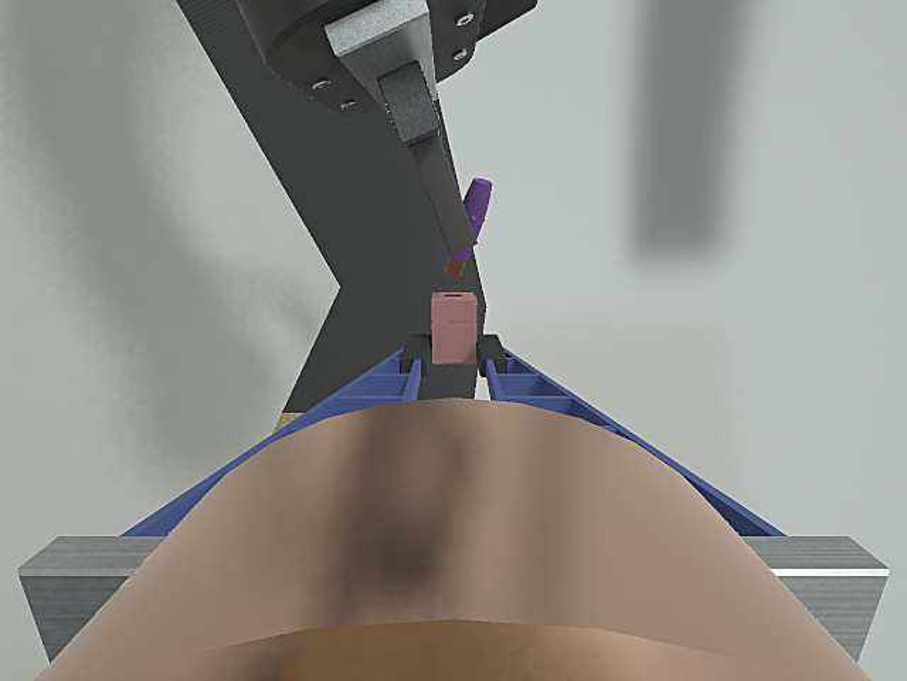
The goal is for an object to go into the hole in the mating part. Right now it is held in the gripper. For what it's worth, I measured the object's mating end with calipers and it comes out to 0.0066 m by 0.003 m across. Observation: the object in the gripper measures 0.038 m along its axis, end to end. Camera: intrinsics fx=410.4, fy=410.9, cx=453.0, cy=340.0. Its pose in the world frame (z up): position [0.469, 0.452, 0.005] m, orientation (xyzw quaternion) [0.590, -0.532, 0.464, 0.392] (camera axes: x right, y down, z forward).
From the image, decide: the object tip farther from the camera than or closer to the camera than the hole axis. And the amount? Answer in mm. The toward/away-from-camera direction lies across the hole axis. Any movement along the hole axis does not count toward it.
Hard to tell from this view: somewhere between 2 mm closer and 11 mm farther. I'd look again from closer, or from another side.

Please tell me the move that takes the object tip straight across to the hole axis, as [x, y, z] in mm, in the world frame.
[-1.4, 2.8, 1.1]

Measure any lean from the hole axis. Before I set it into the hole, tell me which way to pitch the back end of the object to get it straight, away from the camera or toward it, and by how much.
Away from the camera by 29°

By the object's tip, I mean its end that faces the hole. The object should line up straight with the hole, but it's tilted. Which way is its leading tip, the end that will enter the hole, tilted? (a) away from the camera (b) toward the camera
a

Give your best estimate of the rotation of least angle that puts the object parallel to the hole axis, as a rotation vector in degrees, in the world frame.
[-7, 21, -24]

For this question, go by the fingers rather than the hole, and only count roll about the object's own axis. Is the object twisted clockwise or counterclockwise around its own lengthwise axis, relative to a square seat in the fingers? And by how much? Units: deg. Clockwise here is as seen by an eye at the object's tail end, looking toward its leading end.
Can't tell exactly from this view: probably between 20° clockwise and 18° counterclockwise. I'd look again from closer, or from another side.

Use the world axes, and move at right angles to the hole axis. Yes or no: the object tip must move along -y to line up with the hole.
No

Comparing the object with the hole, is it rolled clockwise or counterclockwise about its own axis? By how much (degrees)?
Unclear from this view: somewhere between 5° clockwise and 33° counterclockwise. A closer look or another angle would help.

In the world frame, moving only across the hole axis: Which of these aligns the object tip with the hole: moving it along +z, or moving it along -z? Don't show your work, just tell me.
+z
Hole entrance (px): (453, 295)
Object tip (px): (452, 273)
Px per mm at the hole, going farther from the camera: 0.5
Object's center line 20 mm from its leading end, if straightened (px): (452, 219)
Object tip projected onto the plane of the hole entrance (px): (452, 293)
